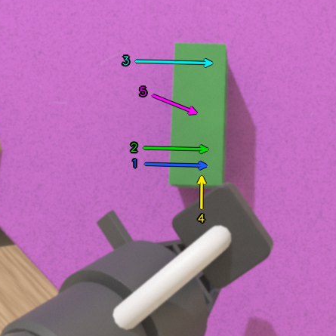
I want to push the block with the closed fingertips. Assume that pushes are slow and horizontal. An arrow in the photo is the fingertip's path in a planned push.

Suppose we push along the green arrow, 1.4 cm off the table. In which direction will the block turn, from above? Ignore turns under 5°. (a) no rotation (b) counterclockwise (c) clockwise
b
